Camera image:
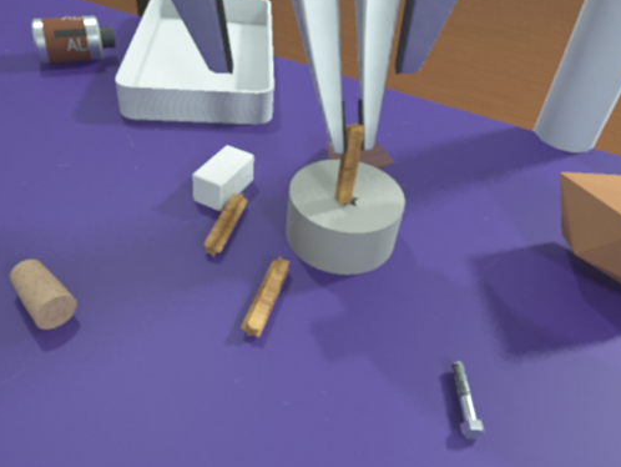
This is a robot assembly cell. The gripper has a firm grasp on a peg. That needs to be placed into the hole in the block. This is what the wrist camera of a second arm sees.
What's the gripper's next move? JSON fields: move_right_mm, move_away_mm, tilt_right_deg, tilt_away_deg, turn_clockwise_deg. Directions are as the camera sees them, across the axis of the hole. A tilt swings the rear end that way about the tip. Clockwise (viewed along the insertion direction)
{"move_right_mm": 3.1, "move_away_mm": 1.8, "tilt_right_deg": 0, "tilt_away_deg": 0, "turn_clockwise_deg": 0}

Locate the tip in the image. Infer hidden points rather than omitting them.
(343, 200)

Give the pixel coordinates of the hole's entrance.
(348, 199)

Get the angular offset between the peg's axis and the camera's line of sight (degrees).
51.1°

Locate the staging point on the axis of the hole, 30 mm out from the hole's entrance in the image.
(356, 158)

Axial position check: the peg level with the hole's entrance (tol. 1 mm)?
yes

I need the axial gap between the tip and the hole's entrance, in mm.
0.1 mm

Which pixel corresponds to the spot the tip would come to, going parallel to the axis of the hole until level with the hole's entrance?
(343, 200)
